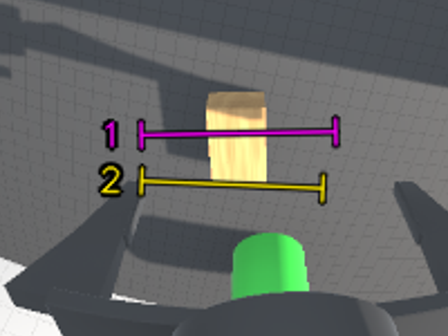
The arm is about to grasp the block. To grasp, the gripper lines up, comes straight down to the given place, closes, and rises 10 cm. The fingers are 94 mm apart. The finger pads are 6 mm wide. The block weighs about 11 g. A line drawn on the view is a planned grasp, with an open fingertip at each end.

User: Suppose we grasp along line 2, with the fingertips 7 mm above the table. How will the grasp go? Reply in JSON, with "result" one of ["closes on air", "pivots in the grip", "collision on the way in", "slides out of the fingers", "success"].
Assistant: {"result": "closes on air"}
